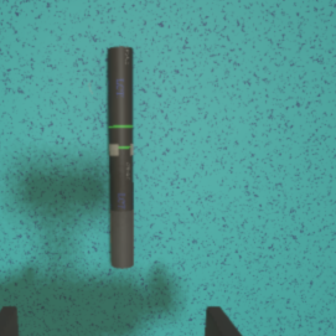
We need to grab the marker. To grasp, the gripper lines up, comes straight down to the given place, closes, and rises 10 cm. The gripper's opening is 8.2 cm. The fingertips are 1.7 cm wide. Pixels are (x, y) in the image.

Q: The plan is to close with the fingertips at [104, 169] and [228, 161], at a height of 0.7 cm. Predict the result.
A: It's held firmly, and lifts cleanly.
